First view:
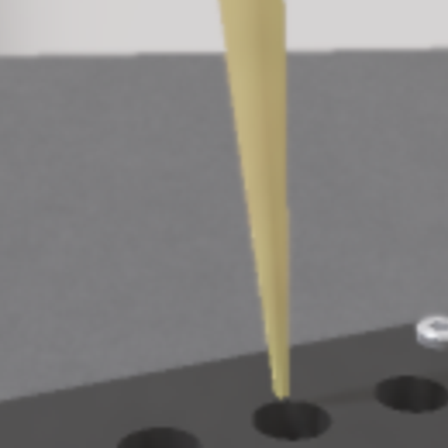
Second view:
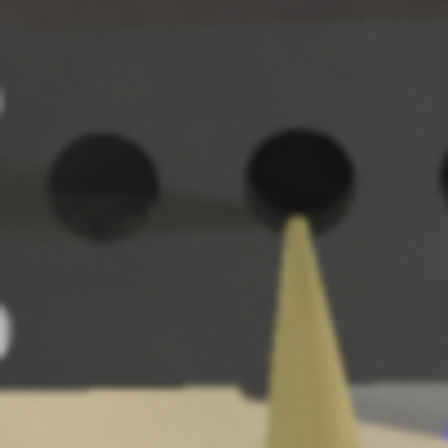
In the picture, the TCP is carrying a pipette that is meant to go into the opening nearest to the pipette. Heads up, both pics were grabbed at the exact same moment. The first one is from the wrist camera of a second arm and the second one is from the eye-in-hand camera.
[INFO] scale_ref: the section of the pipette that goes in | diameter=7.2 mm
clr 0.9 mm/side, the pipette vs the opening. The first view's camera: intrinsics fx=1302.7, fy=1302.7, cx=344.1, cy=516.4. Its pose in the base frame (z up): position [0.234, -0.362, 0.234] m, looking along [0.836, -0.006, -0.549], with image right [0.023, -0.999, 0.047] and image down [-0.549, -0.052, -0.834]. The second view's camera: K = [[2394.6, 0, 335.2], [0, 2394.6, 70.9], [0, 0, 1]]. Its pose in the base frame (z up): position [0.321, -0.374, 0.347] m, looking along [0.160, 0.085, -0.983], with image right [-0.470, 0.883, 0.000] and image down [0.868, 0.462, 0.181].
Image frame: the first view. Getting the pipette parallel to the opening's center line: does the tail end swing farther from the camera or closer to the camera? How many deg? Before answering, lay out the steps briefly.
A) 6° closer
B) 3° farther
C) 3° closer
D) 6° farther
If it were straight, the pipette would be seen about 62° from end-on
It's seen about 68° from end-on
Its tail end leans 68 - 62 = 6° farther from the camera, so its leading end points closer to the camera
So: A
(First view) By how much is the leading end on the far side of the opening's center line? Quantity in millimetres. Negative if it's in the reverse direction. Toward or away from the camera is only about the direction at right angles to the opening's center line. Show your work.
The first view: leading end at (281, 394), opening at (291, 419)
The second view: leading end at (296, 226), opening at (299, 183)
Let g be the gap along the axis, d the offset away from the first view's camera, and s the offset to the right in the first view
s ≈ -1.1 mm
In the first view it looks 2.8 mm out along the axis: 0.87 g + 0.49 d = 2.8
In the second view it looks 3.4 mm out along the axis: 0.23 g + 0.91 d - 0.36 s = 3.4
Solving: g = 1.6 mm, d = 2.9 mm
So: 2.9
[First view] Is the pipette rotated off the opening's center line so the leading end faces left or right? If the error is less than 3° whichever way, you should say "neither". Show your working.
Leading end at (281, 394)
30 mm back along its center line: (260, 118)
If it were straight, that would be at (288, 125)
The difference has a component of 28.0 px left
At about 10.05 px/mm, that's 28.0 / 10.05 = 2.8 mm
Its tail end leans asin(2.8 / 30) = 5° that way, so its leading end points right
So: right
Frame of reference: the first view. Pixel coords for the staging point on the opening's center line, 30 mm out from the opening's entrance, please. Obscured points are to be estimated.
(299, 150)
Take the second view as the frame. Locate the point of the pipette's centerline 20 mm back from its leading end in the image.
(303, 332)
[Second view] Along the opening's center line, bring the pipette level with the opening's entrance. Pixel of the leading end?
(297, 222)
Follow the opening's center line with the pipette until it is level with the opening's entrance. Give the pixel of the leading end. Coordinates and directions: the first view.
(281, 406)
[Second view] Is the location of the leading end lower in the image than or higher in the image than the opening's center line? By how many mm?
3.1 mm lower
